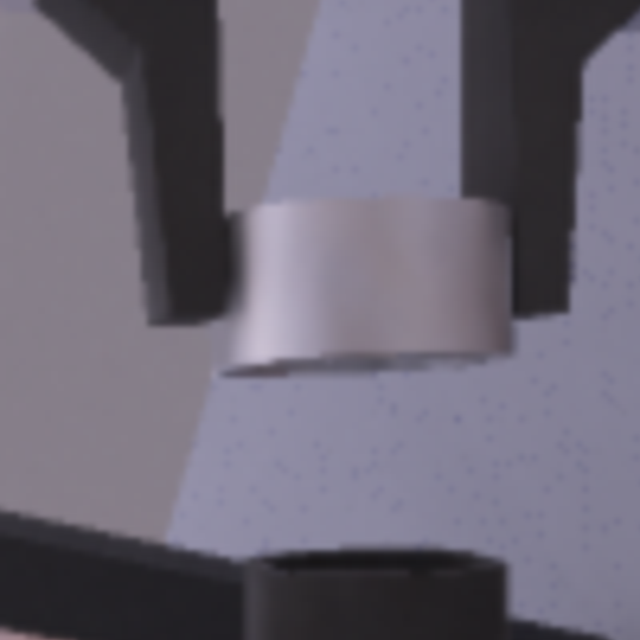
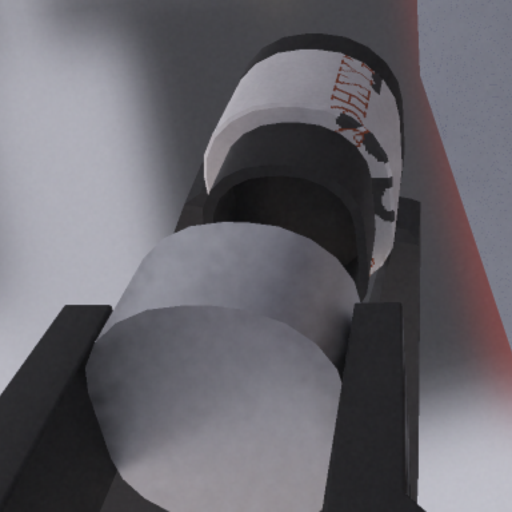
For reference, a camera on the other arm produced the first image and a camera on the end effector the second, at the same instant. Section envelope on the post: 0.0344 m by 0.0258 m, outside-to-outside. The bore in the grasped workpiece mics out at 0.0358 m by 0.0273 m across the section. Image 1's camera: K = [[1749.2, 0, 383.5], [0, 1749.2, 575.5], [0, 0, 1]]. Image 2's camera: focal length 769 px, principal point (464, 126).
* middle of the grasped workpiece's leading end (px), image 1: (358, 366)
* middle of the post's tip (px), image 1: (371, 560)
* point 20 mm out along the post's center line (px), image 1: (367, 374)
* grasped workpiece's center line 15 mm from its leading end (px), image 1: (352, 226)
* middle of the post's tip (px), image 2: (288, 252)
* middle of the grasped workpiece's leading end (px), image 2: (255, 334)
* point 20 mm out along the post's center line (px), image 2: (261, 344)
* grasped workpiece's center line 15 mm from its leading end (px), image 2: (225, 424)
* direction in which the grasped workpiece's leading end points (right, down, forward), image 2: [0.01, -0.49, 0.87]
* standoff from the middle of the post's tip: 20.9 mm
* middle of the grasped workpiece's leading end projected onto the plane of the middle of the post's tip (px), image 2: (283, 238)
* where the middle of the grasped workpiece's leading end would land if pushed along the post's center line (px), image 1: (362, 558)
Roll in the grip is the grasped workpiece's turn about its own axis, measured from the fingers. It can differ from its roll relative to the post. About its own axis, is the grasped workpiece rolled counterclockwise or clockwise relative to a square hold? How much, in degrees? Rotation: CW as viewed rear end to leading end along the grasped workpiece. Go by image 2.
0 deg
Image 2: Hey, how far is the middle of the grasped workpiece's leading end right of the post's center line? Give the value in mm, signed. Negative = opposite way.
-1.3
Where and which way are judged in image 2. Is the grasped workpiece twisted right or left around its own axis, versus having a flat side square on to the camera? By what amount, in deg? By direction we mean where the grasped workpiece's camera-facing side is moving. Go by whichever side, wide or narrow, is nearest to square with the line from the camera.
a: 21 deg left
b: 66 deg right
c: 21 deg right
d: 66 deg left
a
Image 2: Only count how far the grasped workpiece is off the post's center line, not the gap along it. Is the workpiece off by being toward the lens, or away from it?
Toward the lens, 2.6 mm.
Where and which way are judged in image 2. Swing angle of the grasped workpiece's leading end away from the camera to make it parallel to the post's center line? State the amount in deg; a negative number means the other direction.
-1
